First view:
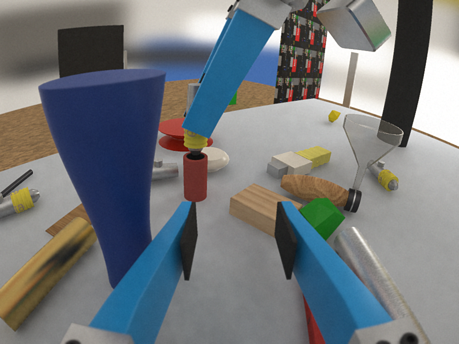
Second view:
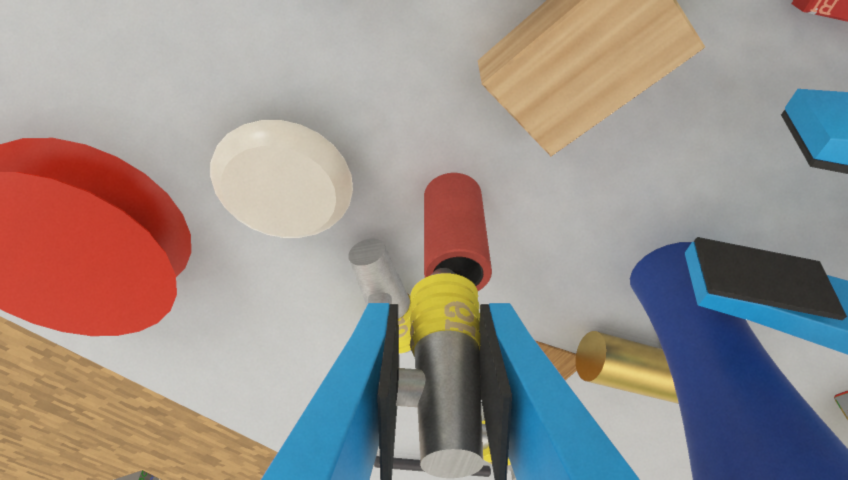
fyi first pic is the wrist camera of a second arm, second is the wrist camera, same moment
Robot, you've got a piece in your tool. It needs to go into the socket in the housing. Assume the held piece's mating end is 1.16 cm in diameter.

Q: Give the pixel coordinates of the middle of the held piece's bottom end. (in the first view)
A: (195, 153)
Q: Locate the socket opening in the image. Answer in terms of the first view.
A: (195, 156)
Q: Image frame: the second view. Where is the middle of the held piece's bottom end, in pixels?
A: (443, 275)
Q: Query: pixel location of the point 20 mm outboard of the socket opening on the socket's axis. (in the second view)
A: (462, 333)
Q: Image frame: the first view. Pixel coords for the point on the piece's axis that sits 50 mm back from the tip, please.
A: (196, 88)
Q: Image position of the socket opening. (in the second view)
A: (458, 274)
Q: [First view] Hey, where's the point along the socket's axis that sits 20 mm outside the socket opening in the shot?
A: (195, 130)
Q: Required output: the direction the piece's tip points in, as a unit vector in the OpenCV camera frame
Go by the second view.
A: [-0.01, -0.67, 0.74]
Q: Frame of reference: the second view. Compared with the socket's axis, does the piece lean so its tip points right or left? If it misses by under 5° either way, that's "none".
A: none
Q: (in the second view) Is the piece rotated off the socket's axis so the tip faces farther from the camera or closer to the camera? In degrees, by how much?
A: 0°
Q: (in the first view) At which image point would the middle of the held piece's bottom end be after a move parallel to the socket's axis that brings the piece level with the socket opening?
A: (195, 153)
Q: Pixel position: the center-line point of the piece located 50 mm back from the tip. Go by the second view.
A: (451, 450)
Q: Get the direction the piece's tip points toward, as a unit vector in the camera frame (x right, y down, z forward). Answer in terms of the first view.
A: [-0.07, 0.88, 0.47]
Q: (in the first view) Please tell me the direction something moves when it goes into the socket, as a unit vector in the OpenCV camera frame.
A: [-0.07, 0.88, 0.47]
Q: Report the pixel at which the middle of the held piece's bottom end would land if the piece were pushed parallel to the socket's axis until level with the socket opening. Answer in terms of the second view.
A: (443, 274)
